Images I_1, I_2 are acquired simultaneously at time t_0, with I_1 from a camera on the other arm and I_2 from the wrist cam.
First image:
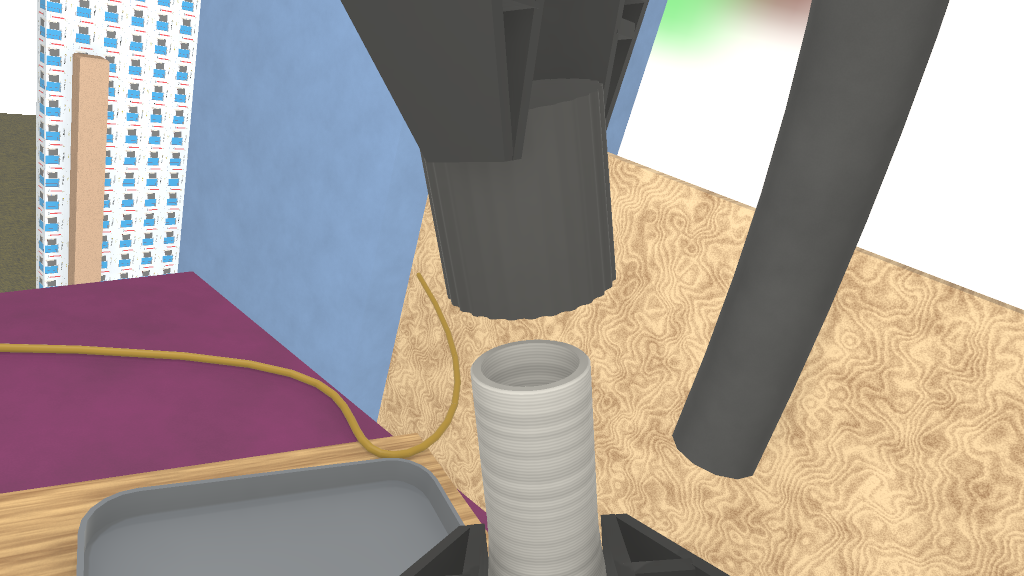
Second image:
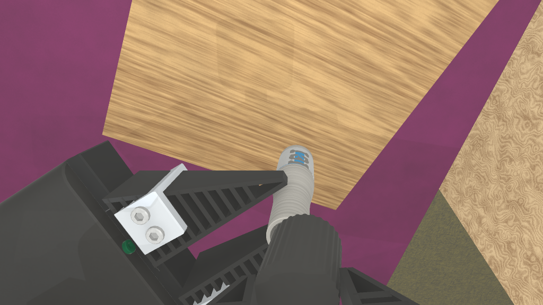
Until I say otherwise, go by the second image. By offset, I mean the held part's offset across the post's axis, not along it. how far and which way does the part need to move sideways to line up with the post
5 mm left

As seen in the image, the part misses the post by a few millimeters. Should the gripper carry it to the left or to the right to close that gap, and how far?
To the left, 5 mm

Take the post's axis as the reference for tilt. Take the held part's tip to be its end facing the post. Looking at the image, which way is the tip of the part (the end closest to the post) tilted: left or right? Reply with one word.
right

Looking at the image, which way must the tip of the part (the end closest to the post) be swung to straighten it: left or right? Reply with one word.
left

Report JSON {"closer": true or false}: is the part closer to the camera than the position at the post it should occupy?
{"closer": true}

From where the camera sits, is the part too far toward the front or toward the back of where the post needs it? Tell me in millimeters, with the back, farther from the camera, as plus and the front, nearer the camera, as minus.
-2 mm

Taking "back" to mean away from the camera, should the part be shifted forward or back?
back
